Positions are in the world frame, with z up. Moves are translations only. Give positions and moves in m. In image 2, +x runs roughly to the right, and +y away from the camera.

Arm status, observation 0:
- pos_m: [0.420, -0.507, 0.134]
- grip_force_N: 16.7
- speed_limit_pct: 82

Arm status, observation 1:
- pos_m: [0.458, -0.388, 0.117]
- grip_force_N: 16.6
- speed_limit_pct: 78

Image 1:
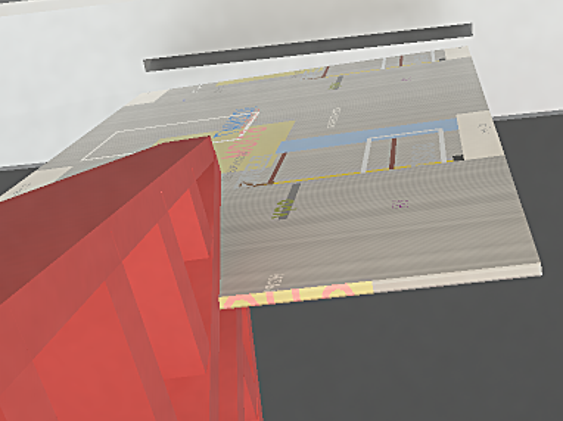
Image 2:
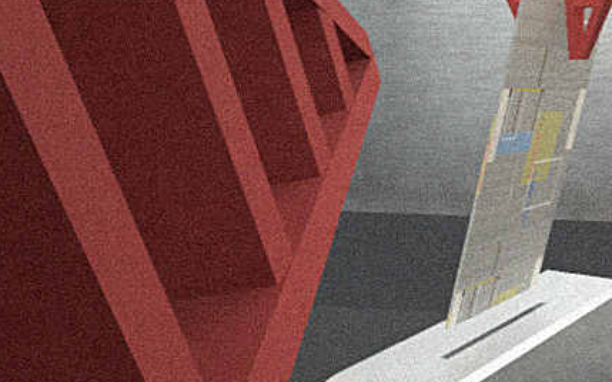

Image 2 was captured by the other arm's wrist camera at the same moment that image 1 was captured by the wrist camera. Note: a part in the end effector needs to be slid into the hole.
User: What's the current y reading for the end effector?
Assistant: -0.388
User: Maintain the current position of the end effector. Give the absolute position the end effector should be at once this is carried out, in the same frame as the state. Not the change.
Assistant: [0.458, -0.388, 0.117]
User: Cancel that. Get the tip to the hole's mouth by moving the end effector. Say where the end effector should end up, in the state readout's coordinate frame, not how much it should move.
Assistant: [0.459, -0.390, 0.111]
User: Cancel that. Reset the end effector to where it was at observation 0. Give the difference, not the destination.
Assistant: [-0.038, -0.119, 0.017]
